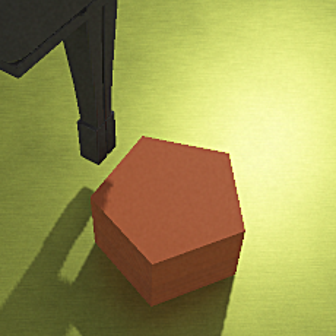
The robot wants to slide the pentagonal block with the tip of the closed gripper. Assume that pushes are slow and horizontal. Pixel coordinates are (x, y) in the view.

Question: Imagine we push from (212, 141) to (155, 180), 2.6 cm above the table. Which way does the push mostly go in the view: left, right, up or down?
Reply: left

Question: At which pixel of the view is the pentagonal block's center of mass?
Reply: (170, 216)

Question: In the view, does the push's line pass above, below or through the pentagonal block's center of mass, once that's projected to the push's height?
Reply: Above it

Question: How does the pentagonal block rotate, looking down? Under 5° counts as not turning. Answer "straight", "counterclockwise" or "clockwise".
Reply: counterclockwise
